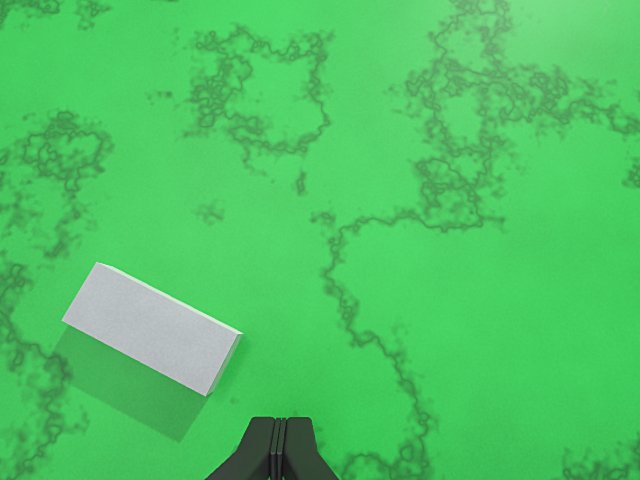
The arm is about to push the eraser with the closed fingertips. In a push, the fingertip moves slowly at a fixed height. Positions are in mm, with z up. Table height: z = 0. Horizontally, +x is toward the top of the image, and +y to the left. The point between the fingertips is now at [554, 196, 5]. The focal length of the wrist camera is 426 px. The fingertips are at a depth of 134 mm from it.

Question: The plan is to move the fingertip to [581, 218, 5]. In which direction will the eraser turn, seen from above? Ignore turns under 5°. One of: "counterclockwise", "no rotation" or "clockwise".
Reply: counterclockwise

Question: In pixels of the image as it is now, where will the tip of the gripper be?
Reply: [213, 342]

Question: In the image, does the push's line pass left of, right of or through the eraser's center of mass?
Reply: Right of it

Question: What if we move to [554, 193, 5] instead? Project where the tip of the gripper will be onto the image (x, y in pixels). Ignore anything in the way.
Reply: [289, 431]

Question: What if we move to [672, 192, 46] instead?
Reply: [291, 8]
